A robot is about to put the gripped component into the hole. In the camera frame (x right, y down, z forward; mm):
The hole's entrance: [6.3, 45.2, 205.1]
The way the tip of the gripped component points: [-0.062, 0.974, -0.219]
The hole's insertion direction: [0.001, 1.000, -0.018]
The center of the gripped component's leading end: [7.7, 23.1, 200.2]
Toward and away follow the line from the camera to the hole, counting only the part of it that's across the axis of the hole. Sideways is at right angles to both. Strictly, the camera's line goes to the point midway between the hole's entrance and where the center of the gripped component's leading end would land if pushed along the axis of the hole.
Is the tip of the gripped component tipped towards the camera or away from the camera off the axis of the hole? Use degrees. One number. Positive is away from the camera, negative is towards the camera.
-12
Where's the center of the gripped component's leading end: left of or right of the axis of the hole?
Right
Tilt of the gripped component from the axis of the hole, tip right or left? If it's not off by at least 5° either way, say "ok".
ok
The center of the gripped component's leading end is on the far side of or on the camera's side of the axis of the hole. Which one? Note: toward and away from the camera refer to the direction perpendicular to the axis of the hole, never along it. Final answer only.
Camera's side
